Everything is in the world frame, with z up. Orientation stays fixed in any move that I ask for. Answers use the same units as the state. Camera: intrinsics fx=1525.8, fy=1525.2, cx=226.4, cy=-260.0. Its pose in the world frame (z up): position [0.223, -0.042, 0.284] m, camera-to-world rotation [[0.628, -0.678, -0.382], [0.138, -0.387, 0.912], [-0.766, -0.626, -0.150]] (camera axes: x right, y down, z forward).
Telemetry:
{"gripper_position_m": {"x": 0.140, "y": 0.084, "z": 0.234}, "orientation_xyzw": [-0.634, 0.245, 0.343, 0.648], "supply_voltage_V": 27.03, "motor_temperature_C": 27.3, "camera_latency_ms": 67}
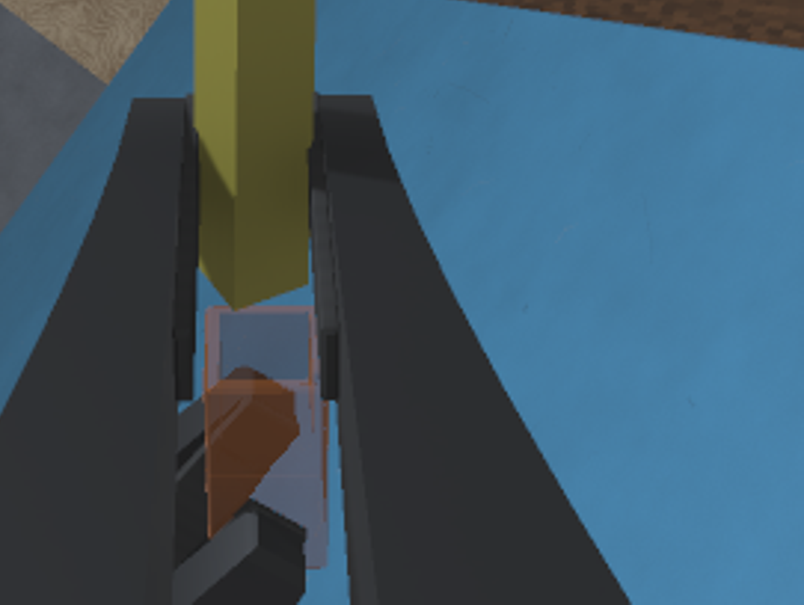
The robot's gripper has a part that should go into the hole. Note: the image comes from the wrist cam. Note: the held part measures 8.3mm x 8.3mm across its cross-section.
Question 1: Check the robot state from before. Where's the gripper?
{"x": 0.140, "y": 0.084, "z": 0.234}
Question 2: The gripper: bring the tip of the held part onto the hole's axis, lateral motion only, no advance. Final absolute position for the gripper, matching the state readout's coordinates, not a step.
{"x": 0.141, "y": 0.086, "z": 0.233}
